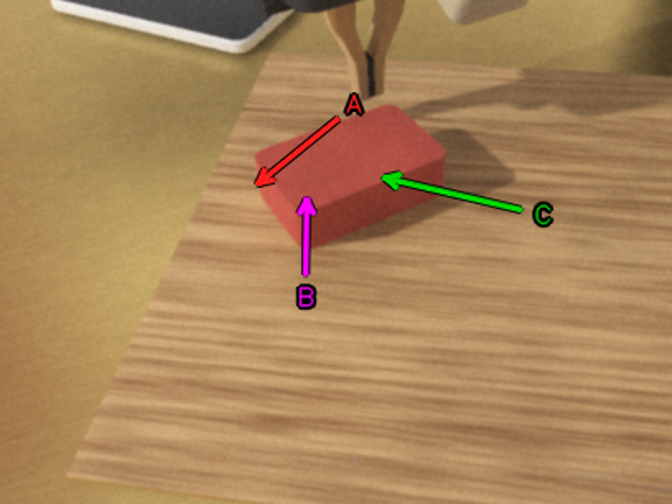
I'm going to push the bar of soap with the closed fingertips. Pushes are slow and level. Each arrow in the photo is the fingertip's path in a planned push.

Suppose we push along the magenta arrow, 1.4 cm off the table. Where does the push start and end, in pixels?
From [305, 274] to [306, 199]

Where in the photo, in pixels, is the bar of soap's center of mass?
[350, 173]

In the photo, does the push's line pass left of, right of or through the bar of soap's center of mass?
Left of it

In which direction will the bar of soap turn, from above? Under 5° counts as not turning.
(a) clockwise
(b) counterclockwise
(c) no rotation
a
